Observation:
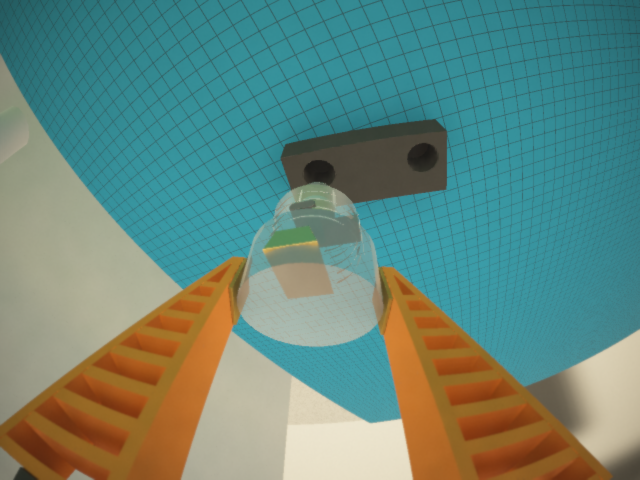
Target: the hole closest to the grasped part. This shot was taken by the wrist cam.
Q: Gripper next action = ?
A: It's lined up and straight, so slide it straight in.
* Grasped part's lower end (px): x=317, y=196
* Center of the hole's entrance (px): x=319, y=174
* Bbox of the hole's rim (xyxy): [303, 160, 335, 188]
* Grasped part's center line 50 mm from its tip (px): x=312, y=262
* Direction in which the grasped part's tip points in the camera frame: [0.03, -0.66, 0.75]
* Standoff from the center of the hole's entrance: 25.4 mm
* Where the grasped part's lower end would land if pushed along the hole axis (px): x=319, y=174
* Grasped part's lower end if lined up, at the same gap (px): x=317, y=196
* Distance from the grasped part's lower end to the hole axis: 0.2 mm
